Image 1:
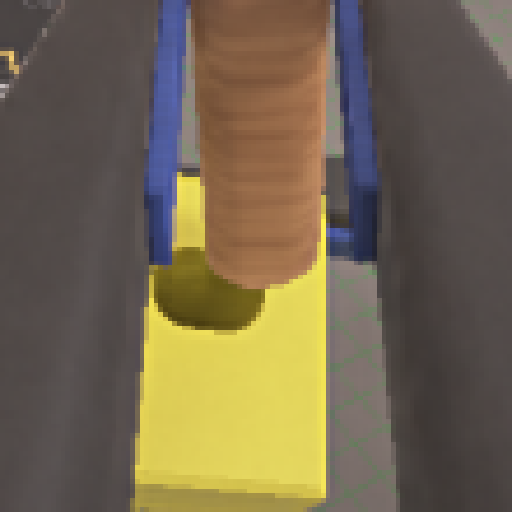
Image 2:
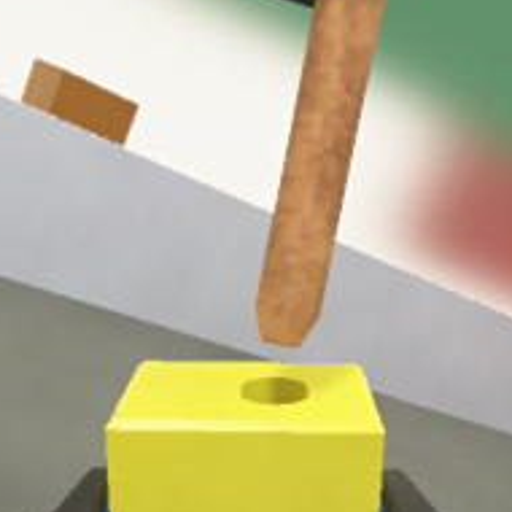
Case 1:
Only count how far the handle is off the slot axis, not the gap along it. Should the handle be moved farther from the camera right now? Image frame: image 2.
Yes
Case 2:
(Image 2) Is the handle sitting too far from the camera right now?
No
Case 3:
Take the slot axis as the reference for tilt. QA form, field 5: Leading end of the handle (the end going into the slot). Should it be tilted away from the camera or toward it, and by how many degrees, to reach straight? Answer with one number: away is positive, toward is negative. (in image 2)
18°
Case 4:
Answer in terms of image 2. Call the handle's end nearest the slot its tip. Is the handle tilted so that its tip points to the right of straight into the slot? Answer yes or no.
no
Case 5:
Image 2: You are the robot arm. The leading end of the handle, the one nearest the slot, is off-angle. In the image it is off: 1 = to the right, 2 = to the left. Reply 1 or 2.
2
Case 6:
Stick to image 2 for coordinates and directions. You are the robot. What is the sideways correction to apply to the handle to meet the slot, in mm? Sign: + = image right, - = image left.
-0.6 mm
